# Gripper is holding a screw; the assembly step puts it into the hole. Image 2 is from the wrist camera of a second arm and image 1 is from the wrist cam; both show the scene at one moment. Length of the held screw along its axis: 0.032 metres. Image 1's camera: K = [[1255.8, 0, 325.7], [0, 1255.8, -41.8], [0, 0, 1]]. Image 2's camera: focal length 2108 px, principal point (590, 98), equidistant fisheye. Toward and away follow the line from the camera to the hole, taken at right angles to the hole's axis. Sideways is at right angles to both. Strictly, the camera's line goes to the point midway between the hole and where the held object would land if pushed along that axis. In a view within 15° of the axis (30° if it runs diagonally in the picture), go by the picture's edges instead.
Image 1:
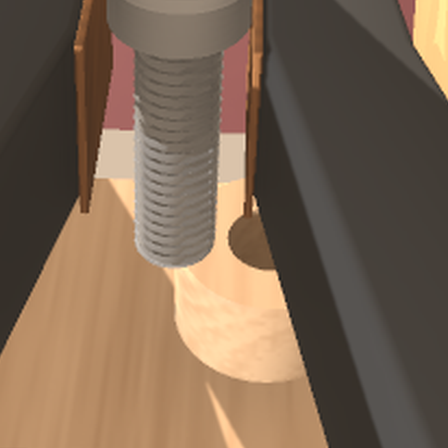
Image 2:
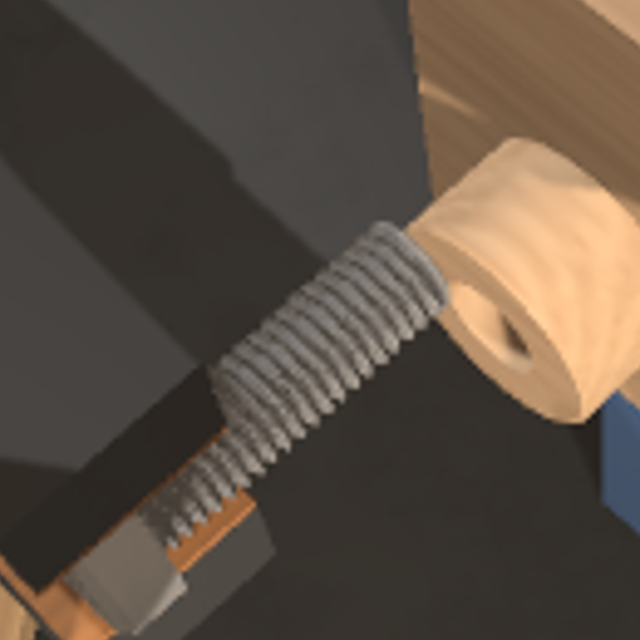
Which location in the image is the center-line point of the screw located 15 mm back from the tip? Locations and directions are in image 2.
(256, 402)
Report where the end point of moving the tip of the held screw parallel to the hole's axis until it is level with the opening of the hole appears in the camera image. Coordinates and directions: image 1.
(174, 263)
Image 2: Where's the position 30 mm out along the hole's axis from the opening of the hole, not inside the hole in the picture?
(187, 603)
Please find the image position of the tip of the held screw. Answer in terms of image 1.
(175, 240)
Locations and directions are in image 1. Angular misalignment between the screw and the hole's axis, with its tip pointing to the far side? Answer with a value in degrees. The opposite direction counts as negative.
0.0
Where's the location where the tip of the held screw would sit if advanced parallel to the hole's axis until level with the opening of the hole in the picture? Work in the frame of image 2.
(447, 233)
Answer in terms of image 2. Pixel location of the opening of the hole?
(490, 328)
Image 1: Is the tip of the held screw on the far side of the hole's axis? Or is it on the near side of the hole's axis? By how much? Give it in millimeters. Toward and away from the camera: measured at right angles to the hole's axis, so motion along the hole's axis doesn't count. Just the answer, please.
near side, 3.8 mm
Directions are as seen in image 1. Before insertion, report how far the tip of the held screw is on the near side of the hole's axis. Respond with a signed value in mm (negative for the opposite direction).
3.8
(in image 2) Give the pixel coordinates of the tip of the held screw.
(414, 262)
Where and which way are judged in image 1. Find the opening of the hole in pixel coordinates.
(270, 238)
